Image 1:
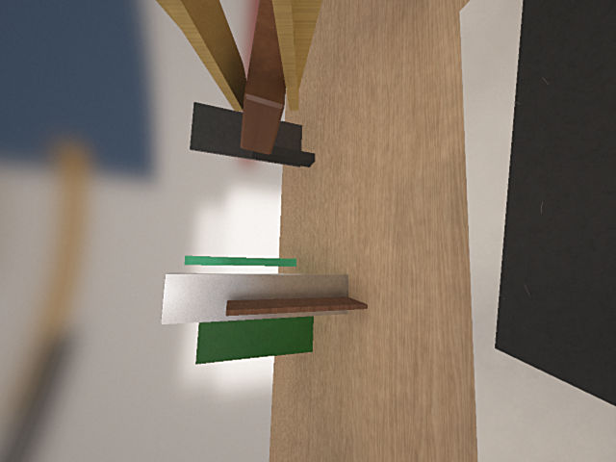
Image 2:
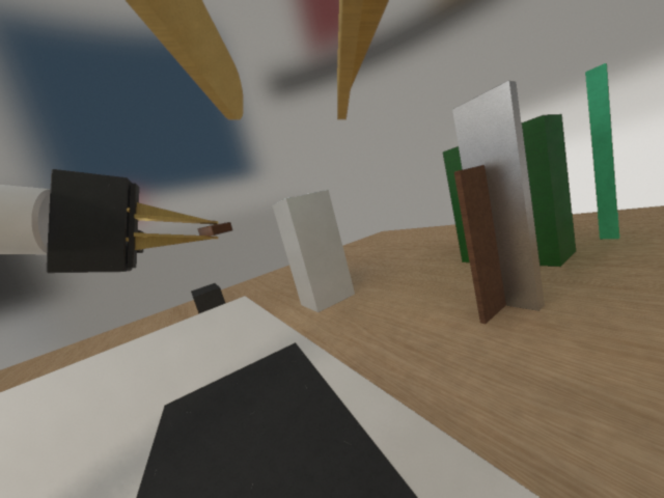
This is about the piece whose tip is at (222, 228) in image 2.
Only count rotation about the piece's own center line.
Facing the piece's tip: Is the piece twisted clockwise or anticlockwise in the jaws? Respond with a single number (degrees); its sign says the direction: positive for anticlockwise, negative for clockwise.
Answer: 19
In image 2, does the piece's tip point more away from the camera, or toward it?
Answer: Toward
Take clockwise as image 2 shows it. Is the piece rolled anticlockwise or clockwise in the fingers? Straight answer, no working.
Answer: Anticlockwise
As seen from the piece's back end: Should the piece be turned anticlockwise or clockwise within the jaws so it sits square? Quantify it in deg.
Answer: Anticlockwise, 19°
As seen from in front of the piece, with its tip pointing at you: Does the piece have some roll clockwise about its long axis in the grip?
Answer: No
